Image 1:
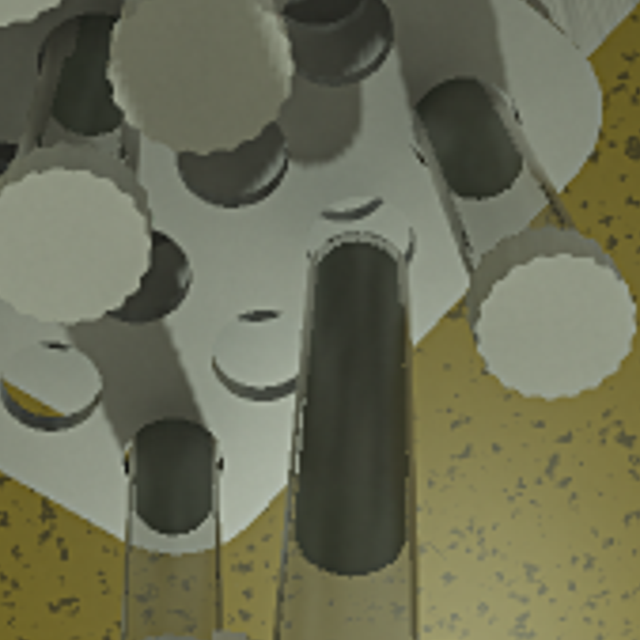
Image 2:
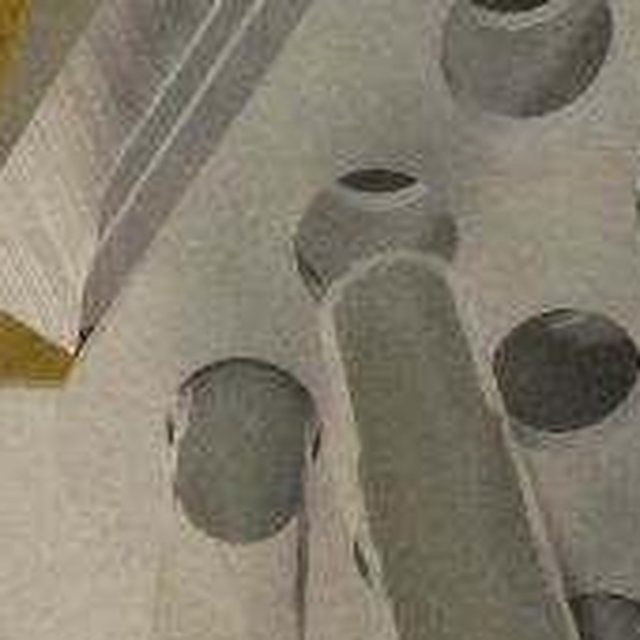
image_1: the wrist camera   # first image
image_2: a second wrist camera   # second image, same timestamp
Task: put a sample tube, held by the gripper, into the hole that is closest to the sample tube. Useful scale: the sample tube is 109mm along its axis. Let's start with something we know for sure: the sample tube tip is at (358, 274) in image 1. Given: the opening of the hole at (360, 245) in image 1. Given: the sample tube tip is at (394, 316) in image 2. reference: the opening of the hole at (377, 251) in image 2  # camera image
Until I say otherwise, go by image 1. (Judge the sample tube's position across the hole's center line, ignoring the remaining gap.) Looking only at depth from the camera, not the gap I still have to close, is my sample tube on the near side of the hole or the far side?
It's on the near side.
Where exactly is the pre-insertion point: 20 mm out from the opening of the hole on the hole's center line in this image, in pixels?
(376, 307)
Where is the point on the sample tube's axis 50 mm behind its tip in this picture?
(352, 477)
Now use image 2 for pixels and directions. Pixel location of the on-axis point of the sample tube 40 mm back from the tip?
(455, 546)
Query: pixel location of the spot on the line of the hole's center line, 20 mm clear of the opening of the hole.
(378, 352)
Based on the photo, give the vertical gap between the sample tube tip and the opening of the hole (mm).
11 mm
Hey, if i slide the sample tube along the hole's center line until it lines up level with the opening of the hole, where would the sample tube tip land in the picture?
(394, 259)
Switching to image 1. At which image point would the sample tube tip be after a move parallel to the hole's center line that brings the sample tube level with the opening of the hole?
(350, 240)
